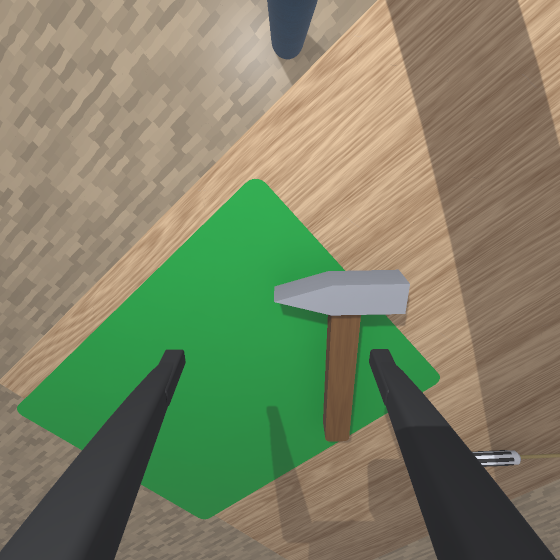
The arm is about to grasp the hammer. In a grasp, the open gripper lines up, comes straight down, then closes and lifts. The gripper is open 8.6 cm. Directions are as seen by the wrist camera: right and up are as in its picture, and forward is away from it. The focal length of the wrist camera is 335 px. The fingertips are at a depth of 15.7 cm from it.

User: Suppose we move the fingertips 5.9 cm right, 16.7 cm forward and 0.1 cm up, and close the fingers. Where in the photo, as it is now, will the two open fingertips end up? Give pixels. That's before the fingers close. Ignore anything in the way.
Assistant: [295, 316] and [384, 316]

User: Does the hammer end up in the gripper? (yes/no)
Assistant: yes

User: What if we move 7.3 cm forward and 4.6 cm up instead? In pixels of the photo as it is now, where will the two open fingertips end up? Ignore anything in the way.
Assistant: [215, 265] and [340, 265]

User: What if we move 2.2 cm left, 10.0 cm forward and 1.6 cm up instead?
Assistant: [193, 305] and [305, 305]

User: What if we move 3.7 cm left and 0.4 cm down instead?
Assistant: [106, 364] and [290, 364]

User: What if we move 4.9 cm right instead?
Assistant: [291, 356] and [475, 355]

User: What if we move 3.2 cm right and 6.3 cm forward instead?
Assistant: [260, 334] and [392, 334]

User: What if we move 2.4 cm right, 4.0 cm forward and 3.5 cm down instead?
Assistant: [244, 400] and [391, 400]

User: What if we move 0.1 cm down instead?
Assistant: [185, 358] and [369, 358]

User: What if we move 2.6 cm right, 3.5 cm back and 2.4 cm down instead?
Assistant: [230, 443] and [467, 443]
